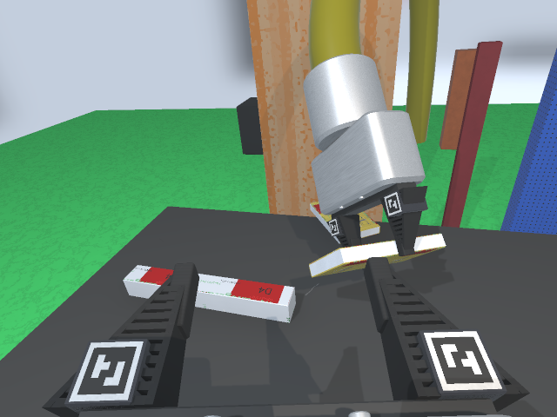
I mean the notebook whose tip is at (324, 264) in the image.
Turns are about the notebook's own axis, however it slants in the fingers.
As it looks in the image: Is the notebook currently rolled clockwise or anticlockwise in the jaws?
anticlockwise
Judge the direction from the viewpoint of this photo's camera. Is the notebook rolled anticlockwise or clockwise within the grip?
anticlockwise
